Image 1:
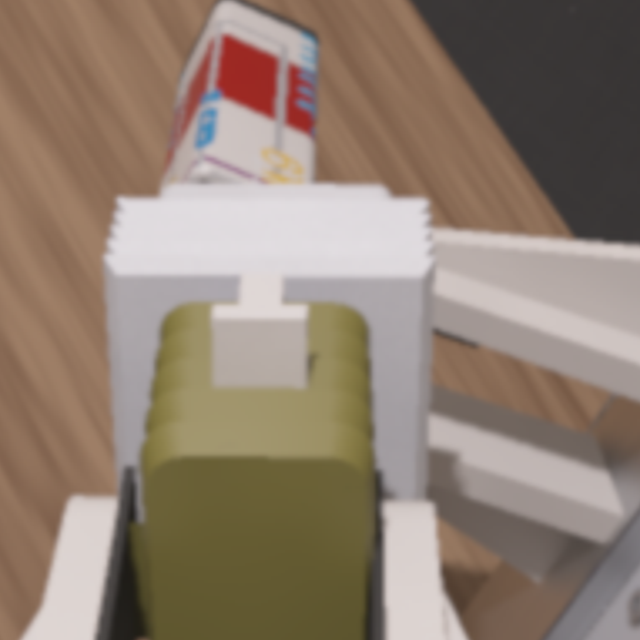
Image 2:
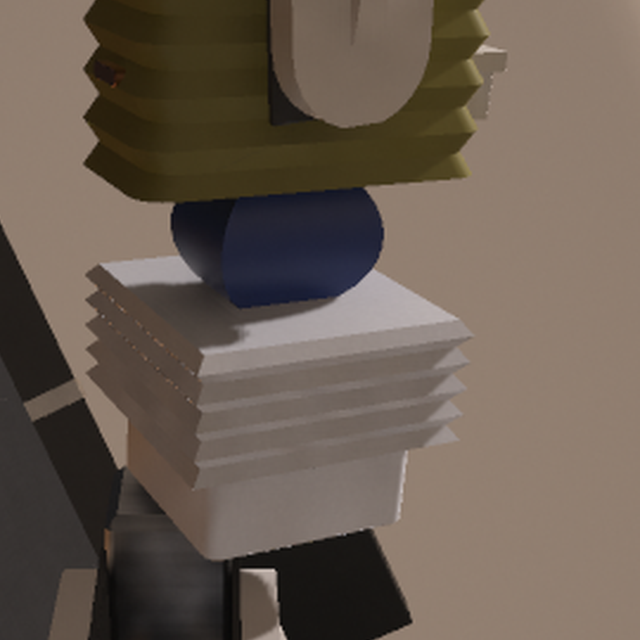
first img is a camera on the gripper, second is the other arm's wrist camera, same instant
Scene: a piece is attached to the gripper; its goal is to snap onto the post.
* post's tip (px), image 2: (170, 489)
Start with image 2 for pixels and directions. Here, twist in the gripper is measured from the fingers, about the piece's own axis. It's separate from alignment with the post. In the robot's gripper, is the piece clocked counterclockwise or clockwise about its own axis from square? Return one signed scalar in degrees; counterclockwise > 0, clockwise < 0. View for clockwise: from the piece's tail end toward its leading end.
0.0
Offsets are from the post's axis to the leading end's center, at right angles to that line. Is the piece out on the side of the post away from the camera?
No
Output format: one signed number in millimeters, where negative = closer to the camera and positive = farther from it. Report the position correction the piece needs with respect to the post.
2.6
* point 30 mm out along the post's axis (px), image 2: (165, 270)
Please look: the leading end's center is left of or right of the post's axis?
right
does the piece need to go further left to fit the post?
yes
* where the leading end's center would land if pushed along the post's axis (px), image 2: (259, 498)
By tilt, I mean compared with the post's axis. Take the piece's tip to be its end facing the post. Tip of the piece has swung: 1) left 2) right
1
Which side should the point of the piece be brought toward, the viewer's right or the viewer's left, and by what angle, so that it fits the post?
The viewer's right, 2.7°
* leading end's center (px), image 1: (276, 286)
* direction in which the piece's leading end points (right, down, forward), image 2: [-0.05, 0.90, 0.44]
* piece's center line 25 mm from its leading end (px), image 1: (271, 397)
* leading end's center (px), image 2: (259, 492)
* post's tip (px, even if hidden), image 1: (218, 347)
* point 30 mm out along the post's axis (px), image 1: (202, 498)
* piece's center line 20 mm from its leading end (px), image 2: (268, 347)
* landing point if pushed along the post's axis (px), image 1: (276, 282)
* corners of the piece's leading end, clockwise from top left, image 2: (122, 464), (301, 433), (405, 522), (208, 564)
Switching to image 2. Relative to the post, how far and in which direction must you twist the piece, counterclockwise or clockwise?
Twist it 25.7° clockwise.
